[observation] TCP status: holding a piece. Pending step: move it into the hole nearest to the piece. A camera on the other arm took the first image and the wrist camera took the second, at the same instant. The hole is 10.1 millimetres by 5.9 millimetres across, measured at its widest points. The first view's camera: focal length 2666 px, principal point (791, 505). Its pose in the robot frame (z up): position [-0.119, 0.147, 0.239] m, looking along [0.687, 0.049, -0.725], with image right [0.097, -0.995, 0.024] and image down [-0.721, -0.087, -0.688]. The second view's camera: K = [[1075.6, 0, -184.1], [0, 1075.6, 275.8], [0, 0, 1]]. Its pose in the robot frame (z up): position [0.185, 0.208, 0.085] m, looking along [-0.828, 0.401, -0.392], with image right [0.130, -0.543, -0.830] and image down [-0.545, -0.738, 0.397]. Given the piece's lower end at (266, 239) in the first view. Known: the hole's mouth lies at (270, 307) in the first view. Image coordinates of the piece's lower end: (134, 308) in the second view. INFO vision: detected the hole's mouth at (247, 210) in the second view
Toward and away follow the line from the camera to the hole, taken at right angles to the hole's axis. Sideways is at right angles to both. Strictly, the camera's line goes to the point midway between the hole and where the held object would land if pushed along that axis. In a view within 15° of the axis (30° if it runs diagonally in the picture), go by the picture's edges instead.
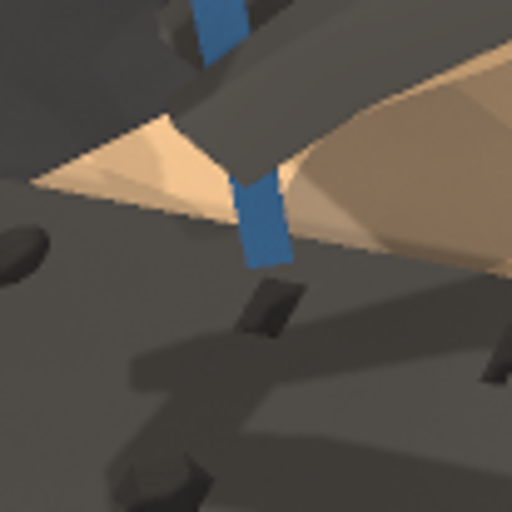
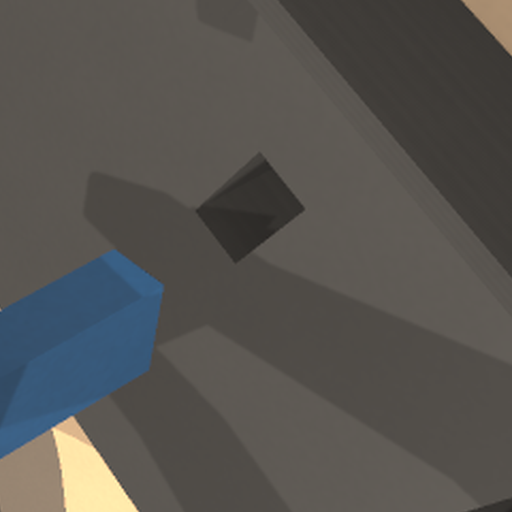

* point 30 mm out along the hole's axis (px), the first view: (239, 113)
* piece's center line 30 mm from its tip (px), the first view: (226, 41)
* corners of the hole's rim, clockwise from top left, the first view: (263, 276), (308, 285), (277, 338), (232, 329)
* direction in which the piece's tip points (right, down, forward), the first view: [0.00, 0.65, 0.76]
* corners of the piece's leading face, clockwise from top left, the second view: (116, 247), (166, 283), (151, 368), (105, 331)
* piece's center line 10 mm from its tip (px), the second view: (38, 363)
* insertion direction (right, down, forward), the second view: [0.83, -0.40, 0.39]
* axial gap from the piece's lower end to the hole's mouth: 13.6 mm
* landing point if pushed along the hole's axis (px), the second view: (246, 244)
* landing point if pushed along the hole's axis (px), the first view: (280, 323)

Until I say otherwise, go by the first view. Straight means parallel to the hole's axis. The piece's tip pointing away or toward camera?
away

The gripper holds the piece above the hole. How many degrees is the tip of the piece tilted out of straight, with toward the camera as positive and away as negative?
-3°

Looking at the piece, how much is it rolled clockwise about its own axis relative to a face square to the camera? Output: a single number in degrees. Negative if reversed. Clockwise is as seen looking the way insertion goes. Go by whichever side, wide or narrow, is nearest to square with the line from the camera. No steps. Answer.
2

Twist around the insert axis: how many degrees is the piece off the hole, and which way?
28°, counterclockwise

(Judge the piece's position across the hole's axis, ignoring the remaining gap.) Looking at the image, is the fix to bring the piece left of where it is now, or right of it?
The fix is to bring it left.

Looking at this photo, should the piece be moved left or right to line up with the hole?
It should be moved left.

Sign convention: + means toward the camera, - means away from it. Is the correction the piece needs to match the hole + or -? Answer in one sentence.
The correction is -.

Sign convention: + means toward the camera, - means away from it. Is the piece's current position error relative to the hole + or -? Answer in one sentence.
The error is +.

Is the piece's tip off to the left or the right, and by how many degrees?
The right, 2°

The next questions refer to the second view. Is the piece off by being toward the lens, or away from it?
Away from the lens, 2.2 mm.

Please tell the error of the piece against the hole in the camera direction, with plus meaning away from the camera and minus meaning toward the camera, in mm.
+2.2 mm
